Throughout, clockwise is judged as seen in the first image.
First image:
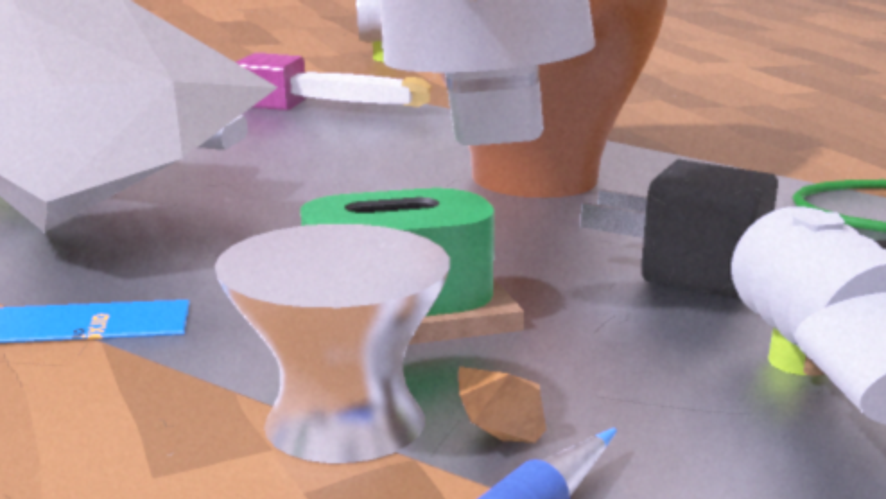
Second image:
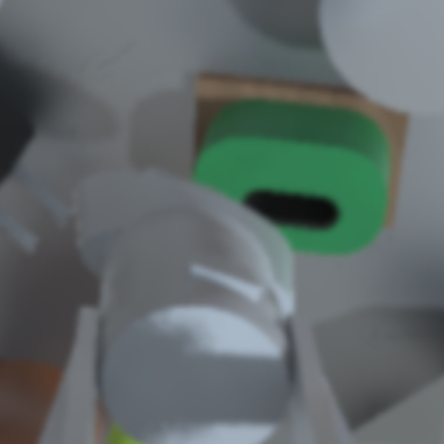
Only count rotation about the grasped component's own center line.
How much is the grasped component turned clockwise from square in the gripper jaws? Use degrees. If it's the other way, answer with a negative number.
18
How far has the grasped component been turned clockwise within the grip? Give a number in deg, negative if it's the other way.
18
